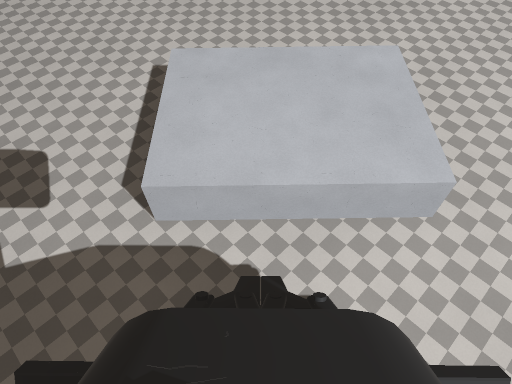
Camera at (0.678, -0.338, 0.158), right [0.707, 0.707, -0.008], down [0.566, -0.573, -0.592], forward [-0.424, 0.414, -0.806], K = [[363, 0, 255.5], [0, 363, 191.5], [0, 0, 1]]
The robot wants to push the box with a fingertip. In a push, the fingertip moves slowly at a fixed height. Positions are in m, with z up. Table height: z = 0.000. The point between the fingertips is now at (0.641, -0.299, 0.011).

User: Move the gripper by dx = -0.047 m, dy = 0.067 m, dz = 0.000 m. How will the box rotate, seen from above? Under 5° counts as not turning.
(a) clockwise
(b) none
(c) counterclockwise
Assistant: b
